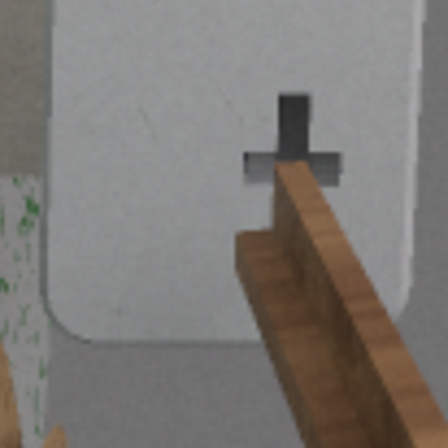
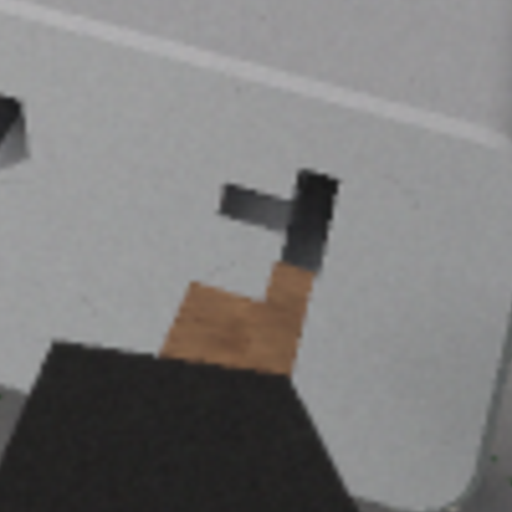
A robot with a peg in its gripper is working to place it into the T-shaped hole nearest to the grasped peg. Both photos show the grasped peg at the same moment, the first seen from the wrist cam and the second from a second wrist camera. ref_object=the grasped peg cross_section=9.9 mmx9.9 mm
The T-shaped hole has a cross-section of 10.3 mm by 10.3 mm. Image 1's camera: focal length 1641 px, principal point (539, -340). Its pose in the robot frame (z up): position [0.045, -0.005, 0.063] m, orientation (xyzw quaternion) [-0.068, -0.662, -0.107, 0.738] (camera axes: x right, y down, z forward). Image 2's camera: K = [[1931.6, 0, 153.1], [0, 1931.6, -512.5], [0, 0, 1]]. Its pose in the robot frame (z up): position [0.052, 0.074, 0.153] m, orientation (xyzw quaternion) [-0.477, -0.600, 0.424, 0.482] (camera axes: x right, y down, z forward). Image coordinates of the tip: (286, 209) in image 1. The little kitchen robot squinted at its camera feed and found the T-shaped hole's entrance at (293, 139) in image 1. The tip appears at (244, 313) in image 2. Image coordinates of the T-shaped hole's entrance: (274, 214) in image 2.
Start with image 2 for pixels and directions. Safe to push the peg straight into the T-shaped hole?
Not yet. Tilt the peg's back end 14.9° farther from the camera, pivoting on its tip. Then push it straight in.
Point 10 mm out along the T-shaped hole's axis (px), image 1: (289, 178)
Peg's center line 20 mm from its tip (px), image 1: (336, 313)
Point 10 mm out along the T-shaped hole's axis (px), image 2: (256, 271)
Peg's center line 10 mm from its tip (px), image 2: (232, 352)
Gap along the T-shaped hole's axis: 1.7 cm
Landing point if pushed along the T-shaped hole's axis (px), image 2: (276, 214)
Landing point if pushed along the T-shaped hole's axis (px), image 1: (293, 141)
